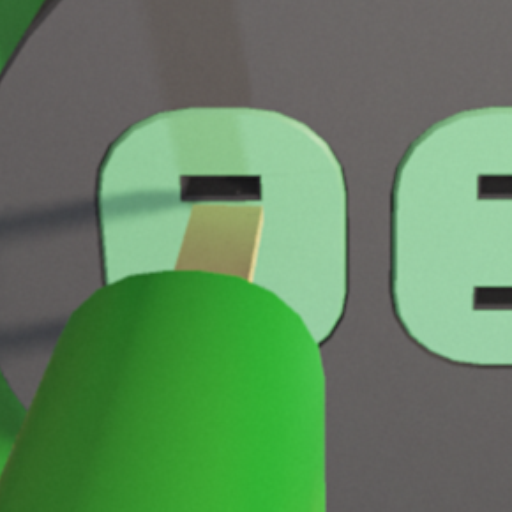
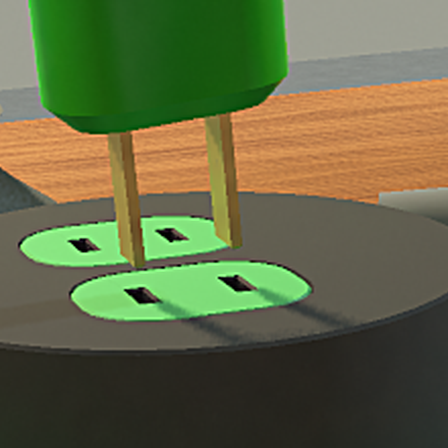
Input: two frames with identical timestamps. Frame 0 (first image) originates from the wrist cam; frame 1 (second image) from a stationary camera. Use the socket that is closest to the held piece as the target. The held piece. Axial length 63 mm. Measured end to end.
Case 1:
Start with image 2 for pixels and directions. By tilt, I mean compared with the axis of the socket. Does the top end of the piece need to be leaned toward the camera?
No

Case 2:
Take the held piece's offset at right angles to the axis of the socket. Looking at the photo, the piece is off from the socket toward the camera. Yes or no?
No

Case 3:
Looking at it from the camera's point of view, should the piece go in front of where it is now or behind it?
front

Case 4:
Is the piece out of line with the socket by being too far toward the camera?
No

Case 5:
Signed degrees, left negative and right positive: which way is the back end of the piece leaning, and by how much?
-4°

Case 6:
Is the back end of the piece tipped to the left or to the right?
left

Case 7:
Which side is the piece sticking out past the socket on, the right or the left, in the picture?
left
